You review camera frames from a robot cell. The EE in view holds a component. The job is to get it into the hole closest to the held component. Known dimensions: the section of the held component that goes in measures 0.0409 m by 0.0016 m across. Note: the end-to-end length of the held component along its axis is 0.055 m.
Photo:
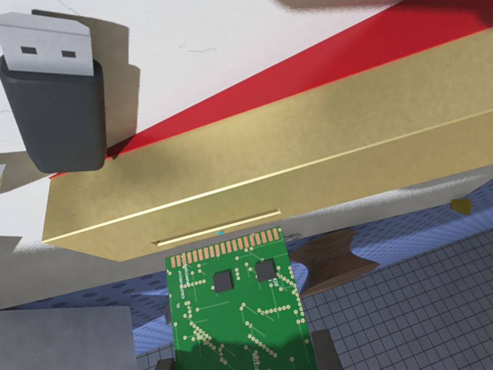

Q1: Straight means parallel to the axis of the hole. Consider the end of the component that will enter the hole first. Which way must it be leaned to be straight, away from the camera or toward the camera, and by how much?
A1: Away from the camera, 3°
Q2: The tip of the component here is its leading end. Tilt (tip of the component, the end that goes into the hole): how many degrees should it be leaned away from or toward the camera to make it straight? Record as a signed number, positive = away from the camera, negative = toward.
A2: 3°
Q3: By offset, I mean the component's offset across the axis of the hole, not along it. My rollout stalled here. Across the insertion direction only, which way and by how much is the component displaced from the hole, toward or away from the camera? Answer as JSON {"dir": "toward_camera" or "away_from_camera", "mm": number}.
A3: {"dir": "away_from_camera", "mm": 5.2}
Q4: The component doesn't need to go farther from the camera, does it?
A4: No, it doesn't.
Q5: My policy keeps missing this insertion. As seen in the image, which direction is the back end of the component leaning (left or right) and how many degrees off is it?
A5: Right, 3 degrees
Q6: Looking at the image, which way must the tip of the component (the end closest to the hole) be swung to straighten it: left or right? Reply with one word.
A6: right
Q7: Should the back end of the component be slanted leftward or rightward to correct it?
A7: It should be slanted leftward.
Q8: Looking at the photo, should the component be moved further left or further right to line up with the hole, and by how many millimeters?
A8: Further left, 1.7 mm
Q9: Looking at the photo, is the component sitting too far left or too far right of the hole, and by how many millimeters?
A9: Too far right, 1.7 mm
